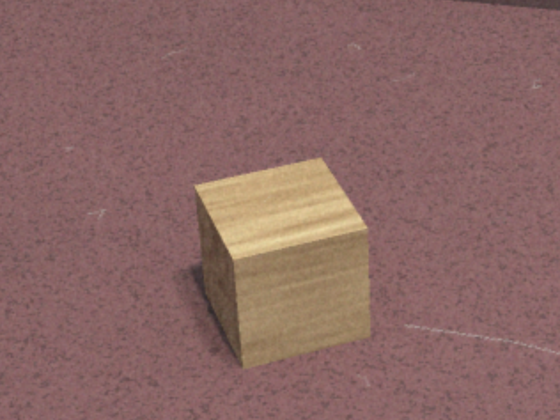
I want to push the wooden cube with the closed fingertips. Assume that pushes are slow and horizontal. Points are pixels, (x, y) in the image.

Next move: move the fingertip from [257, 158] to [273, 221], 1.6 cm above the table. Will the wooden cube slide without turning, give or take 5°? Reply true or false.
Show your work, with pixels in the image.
In the image, it goes mostly down.
The center of mass is at [282, 261]. Projected to the push's height, it's at [282, 250].
The push's line passes through the center of mass.
Pushing down, through the center of mass, slides it with almost no turn.
Answer: true
